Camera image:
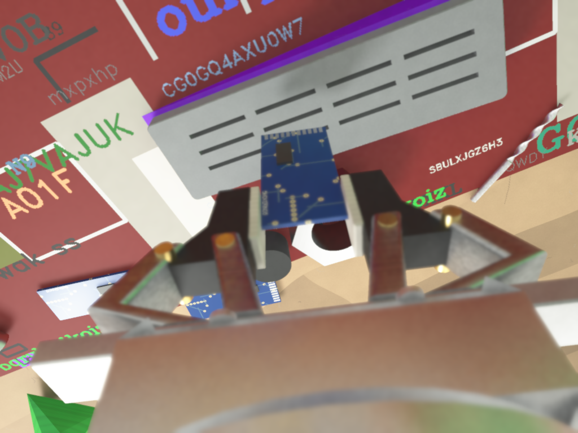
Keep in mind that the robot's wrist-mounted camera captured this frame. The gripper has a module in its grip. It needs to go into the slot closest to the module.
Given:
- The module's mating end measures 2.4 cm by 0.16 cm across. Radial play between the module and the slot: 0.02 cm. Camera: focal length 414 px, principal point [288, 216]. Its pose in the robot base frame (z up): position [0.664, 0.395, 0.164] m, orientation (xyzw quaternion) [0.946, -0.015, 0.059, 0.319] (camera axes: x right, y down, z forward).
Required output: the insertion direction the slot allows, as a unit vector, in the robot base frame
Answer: [0.11, 0.04, -0.99]

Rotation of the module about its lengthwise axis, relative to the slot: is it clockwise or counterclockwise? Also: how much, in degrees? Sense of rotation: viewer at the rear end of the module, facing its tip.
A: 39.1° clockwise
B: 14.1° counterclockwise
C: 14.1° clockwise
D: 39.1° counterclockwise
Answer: C

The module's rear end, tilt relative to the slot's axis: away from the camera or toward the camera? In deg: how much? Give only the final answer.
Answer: 0.7° toward

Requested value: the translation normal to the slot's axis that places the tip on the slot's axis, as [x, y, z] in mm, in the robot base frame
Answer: [0.0, -0.1, 0.0]

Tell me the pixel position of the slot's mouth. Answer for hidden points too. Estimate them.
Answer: [292, 120]

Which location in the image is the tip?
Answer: [293, 132]

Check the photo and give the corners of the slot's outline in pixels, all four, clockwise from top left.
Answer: [262, 128], [321, 107], [322, 111], [264, 132]

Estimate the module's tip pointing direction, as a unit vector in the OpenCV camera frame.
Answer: [-0.05, -0.63, 0.78]

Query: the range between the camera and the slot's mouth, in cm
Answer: 16.6 cm

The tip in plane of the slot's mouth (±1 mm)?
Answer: no

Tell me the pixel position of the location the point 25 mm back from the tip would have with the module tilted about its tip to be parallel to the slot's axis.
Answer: [295, 169]

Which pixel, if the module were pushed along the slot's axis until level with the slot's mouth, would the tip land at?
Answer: [292, 119]

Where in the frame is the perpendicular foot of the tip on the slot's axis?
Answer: [293, 132]
